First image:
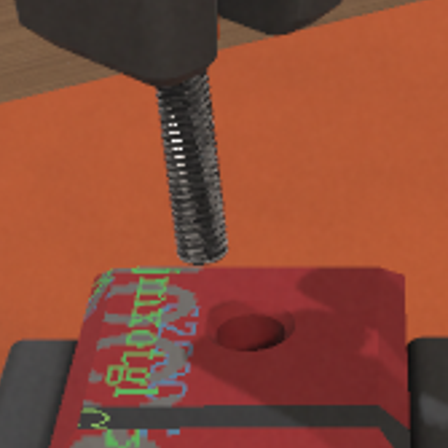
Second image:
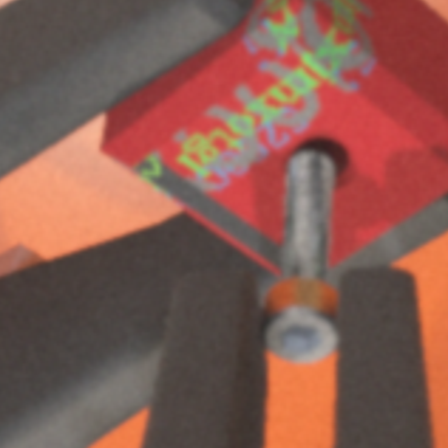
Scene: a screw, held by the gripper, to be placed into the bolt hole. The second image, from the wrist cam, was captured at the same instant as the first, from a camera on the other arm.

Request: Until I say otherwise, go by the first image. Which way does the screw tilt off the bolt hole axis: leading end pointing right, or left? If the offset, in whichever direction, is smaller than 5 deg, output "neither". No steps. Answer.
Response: neither

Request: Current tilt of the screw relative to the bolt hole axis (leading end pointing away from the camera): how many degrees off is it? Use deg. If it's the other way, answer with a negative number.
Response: -3

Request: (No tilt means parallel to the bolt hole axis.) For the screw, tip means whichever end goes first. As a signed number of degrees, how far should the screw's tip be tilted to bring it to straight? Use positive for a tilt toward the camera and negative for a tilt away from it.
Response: -3°

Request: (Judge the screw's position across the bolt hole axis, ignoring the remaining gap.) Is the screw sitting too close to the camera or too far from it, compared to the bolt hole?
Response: Too far
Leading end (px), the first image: [203, 253]
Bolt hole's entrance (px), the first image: [250, 325]
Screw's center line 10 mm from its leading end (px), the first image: [188, 133]
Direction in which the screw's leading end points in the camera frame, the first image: [0.05, 0.87, 0.50]
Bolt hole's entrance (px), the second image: [320, 164]
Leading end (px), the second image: [310, 168]
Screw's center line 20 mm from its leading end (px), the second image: [301, 328]
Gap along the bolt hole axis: 5.0 mm
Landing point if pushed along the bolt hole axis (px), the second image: [312, 129]
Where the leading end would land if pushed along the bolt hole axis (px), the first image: [207, 308]
